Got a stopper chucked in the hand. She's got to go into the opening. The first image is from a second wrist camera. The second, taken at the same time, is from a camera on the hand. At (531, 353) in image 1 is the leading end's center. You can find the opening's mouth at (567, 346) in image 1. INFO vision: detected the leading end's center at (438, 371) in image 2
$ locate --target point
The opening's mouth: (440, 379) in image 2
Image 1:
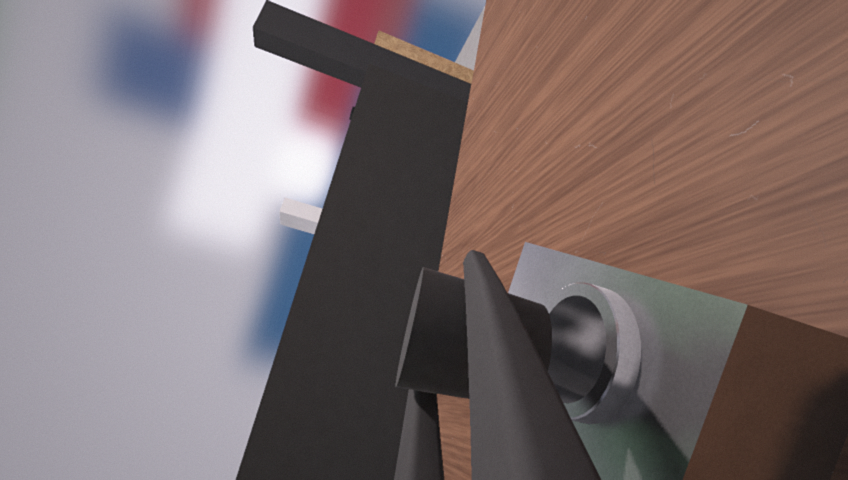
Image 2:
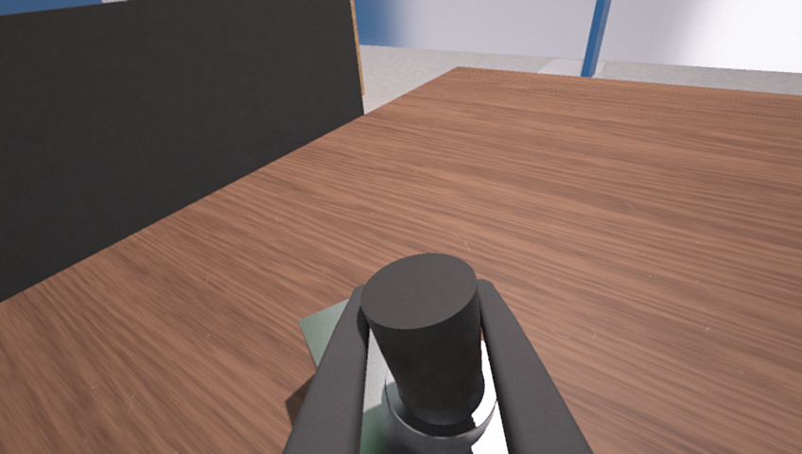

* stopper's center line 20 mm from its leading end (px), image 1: (457, 336)
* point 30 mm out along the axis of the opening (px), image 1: (470, 321)
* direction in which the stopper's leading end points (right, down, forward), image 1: [0.97, 0.23, 0.03]
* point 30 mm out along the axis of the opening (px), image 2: (440, 320)
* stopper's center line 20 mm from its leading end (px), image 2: (426, 322)
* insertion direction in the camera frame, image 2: [0.06, 0.81, 0.59]
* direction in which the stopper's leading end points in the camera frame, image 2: [0.22, 0.86, 0.46]
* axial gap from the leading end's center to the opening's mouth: 13 mm
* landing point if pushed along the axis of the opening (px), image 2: (439, 394)
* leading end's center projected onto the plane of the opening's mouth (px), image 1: (572, 363)

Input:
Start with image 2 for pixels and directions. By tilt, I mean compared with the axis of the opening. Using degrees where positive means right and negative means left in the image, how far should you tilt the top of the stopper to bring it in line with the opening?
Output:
9.6°

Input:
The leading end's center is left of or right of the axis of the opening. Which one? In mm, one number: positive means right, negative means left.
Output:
0

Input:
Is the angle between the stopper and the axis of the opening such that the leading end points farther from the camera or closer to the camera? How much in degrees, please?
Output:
7.1° closer

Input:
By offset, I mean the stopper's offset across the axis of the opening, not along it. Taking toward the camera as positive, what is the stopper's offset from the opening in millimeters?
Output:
5 mm
